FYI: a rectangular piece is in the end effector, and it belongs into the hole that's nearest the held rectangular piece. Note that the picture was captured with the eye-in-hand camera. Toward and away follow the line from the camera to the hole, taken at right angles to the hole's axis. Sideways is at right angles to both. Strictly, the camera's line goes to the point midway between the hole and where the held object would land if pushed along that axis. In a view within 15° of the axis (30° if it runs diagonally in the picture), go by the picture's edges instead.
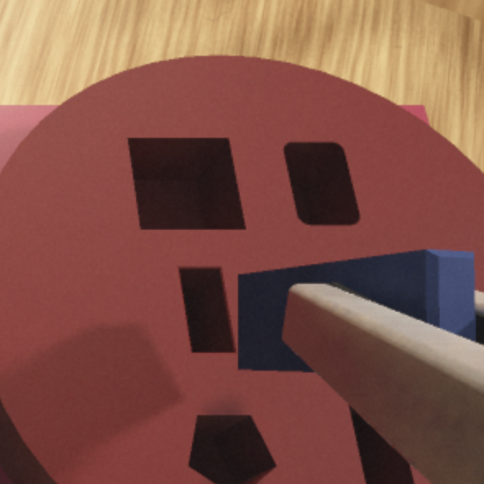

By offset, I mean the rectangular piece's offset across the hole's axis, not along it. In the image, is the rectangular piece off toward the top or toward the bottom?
Bottom

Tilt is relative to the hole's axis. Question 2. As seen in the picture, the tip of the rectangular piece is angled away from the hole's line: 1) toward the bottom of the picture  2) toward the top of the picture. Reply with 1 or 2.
2

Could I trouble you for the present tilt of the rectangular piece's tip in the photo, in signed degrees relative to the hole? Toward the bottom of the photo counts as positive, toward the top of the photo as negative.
-21°
